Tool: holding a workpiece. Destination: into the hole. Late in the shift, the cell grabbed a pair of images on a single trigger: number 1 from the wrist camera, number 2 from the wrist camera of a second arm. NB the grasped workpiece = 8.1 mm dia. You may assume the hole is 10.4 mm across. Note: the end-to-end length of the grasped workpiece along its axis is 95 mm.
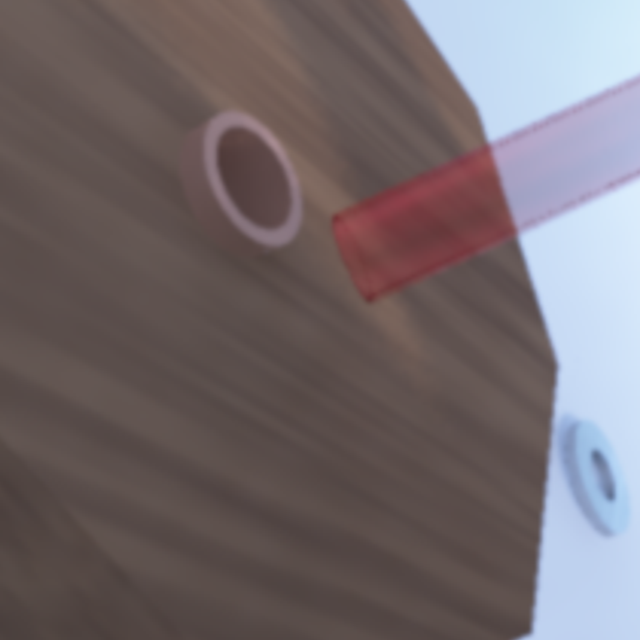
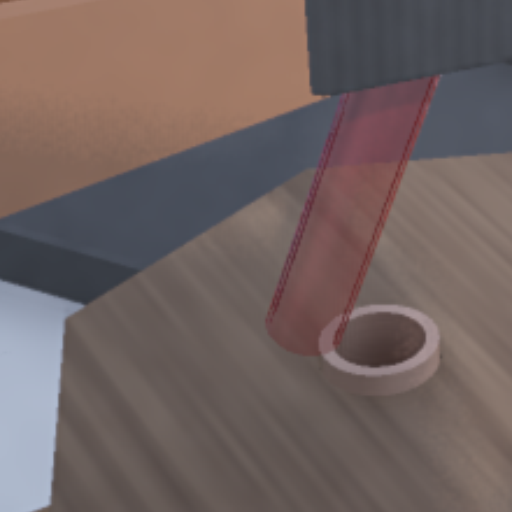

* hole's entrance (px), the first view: (255, 177)
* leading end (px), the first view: (352, 258)
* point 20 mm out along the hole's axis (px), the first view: (433, 83)
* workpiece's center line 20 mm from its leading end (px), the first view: (567, 159)
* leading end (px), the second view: (304, 328)
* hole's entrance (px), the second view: (379, 339)
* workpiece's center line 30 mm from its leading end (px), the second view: (381, 111)
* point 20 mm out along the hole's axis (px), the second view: (371, 190)
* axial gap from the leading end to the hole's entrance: 8 mm
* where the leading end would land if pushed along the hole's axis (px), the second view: (309, 390)
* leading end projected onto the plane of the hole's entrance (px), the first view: (276, 294)

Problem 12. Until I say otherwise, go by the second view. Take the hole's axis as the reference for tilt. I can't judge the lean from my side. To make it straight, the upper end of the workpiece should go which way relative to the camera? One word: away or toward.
away

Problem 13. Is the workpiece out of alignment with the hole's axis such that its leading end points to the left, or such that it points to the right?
left

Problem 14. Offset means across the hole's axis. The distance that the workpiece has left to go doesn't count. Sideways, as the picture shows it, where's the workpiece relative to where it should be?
Too far left

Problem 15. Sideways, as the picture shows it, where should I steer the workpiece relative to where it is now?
Further right

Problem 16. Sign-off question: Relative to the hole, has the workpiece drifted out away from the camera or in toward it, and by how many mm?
In toward the camera, 8 mm

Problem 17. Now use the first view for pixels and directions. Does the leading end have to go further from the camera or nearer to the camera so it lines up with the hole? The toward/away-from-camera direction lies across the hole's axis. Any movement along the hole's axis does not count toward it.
further

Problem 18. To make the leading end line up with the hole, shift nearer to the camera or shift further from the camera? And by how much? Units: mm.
further, 5 mm
